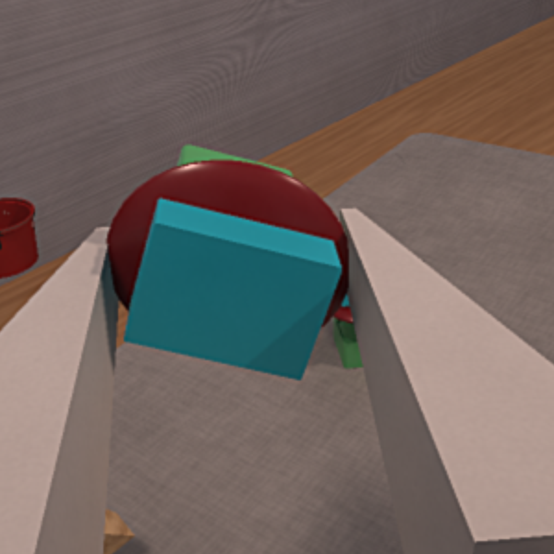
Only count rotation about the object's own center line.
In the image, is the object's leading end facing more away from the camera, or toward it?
away
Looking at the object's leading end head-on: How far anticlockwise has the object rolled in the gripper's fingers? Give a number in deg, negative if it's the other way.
19
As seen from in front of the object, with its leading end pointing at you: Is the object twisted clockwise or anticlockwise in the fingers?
anticlockwise
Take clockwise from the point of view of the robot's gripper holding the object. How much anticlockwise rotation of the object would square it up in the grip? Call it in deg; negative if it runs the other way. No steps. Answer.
19
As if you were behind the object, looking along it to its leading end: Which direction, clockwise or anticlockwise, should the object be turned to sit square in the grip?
anticlockwise
